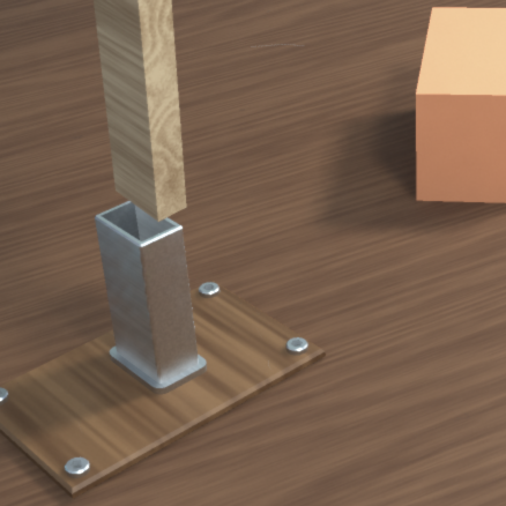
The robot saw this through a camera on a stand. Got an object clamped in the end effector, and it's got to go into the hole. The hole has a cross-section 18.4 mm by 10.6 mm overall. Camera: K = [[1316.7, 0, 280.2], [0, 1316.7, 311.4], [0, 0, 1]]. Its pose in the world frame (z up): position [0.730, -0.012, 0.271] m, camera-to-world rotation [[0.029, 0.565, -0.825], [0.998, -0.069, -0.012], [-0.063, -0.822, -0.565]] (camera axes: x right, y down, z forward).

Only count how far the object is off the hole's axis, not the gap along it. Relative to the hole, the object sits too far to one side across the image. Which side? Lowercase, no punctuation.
right
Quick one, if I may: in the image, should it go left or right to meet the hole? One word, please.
left
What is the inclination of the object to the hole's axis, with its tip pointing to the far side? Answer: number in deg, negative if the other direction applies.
7
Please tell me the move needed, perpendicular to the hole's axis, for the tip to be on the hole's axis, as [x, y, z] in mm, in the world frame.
[-34.1, -8.1, 0.0]
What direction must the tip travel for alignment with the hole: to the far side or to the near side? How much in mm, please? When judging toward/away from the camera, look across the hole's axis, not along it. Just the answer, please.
35 mm to the far side
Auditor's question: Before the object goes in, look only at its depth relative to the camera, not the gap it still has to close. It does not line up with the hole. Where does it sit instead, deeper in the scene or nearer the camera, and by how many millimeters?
Nearer the camera, 35 mm
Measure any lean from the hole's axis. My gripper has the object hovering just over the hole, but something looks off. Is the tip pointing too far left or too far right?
Too far left.
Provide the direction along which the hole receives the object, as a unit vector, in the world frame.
[0.00, 0.00, -1.00]
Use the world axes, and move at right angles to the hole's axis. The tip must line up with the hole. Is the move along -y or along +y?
-y
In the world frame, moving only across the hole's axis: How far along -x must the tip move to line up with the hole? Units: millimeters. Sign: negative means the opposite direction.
34
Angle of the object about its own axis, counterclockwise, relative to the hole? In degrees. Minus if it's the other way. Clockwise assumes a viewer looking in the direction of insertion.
1
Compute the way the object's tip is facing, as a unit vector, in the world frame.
[-0.12, -0.05, -0.99]
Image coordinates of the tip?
x=151, y=202
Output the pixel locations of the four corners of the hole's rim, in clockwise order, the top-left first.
x=100, y=215, x=134, y=200, x=175, y=226, x=141, y=241
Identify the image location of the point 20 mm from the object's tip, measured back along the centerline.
x=143, y=127
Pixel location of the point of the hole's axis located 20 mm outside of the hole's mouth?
x=127, y=151
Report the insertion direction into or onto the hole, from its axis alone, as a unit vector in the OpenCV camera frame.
[0.06, 0.82, 0.57]
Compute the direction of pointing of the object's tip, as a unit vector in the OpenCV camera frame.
[0.01, 0.75, 0.66]
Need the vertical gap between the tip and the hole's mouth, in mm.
24
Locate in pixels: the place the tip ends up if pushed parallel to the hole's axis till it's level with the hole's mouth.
x=163, y=292
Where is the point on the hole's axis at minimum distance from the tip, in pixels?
x=125, y=135
